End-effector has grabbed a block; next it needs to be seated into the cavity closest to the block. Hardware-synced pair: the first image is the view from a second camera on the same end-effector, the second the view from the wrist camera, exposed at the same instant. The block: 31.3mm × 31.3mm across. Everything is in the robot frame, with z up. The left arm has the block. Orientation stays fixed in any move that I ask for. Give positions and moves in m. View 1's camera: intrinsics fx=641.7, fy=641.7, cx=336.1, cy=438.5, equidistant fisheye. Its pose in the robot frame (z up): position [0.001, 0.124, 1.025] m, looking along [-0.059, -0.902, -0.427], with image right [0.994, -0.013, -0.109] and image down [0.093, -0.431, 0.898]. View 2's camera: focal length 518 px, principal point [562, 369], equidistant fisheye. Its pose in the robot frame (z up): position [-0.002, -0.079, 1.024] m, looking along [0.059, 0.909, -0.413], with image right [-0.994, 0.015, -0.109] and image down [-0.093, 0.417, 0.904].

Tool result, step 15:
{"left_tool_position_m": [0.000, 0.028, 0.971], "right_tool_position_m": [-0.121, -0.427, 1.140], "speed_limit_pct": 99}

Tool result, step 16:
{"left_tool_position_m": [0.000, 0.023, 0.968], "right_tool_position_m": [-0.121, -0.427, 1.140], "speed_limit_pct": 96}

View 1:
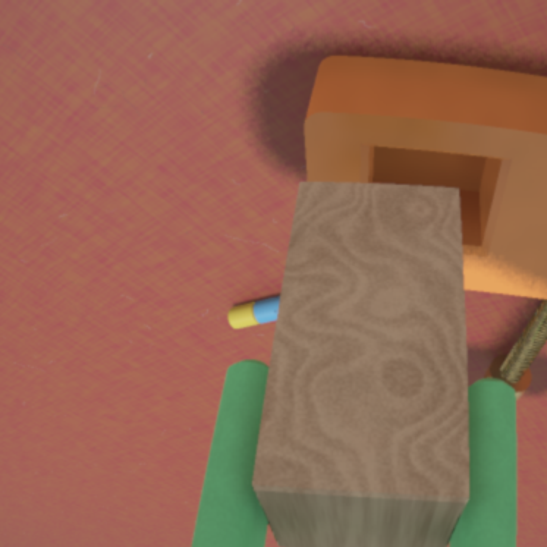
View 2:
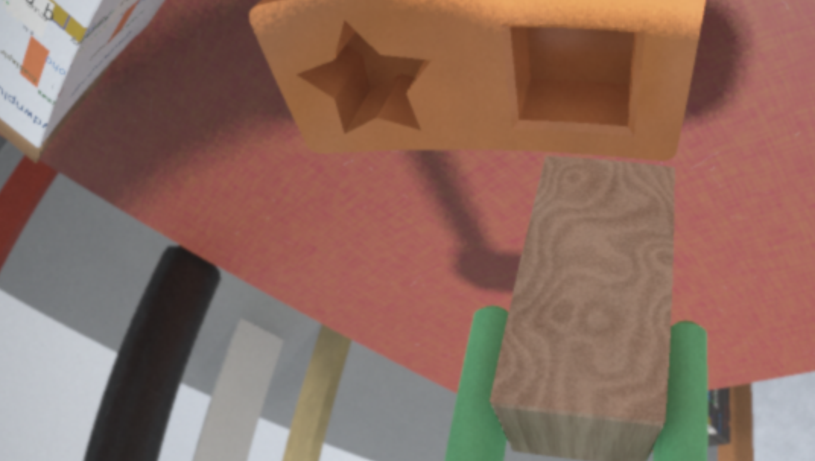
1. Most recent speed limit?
96%
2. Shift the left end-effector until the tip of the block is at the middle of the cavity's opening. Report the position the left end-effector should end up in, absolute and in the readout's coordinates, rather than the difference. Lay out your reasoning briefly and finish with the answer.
Now at [0.000, 0.023, 0.968]
Move by [0.012, -0.017, -0.030]
x: 0.000 + 0.012 = 0.012
y: 0.023 - 0.017 = 0.006
z: 0.968 - 0.030 = 0.938
Final answer: [0.012, 0.006, 0.938]
